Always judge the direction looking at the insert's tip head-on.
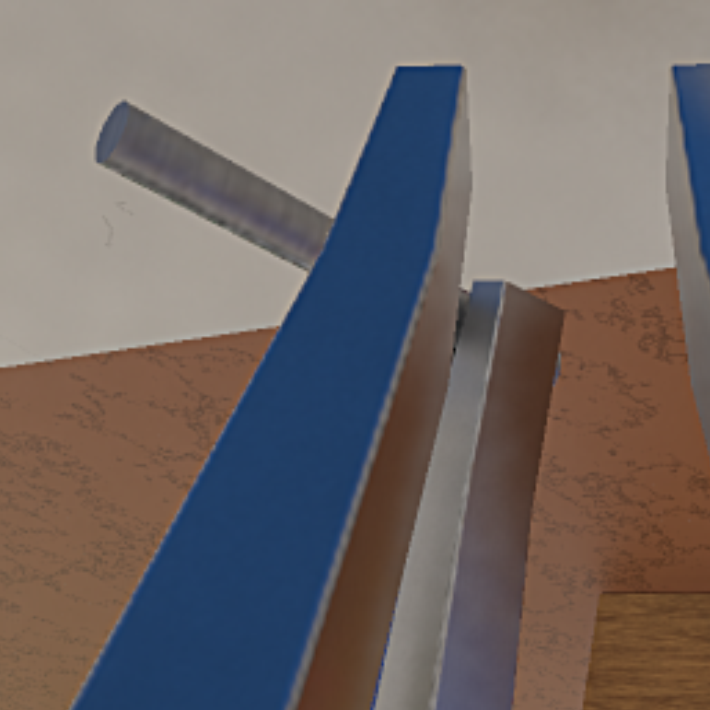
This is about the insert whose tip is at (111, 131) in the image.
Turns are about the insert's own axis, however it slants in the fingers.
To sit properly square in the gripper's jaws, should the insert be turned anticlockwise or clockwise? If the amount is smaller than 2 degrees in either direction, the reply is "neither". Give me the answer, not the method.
clockwise
